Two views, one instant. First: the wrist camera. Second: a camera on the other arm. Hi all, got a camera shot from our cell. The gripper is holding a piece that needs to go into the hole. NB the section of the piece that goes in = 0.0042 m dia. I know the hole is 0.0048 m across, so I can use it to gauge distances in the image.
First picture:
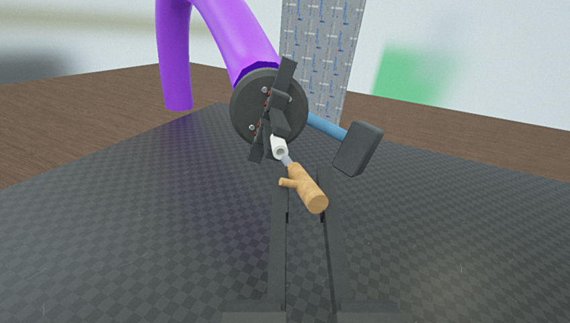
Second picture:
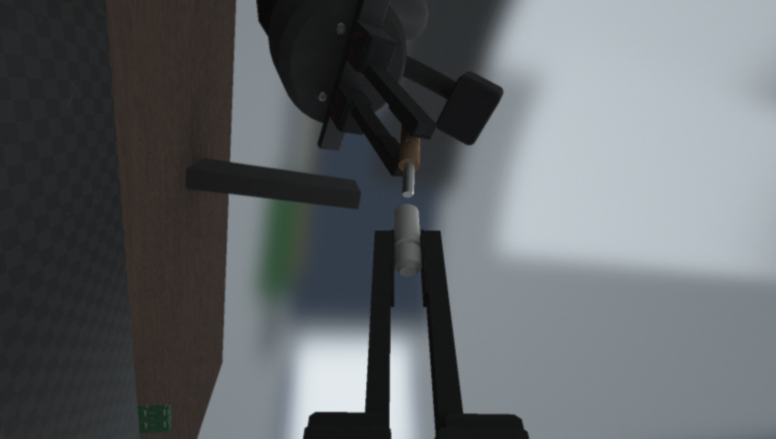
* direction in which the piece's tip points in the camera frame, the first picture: [-0.29, -0.41, 0.86]
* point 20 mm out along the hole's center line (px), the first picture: (284, 169)
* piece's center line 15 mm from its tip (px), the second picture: (409, 163)
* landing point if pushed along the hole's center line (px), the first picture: (283, 152)
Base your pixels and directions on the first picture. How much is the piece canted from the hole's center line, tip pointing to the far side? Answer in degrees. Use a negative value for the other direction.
-3
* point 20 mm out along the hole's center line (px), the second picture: (405, 174)
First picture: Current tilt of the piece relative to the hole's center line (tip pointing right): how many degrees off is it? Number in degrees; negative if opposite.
-10
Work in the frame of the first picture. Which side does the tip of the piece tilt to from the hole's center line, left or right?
left
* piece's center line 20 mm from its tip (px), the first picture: (298, 176)
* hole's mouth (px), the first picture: (280, 152)
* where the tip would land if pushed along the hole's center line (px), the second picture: (408, 210)
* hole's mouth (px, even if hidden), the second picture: (406, 212)
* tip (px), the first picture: (284, 157)
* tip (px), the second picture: (407, 194)
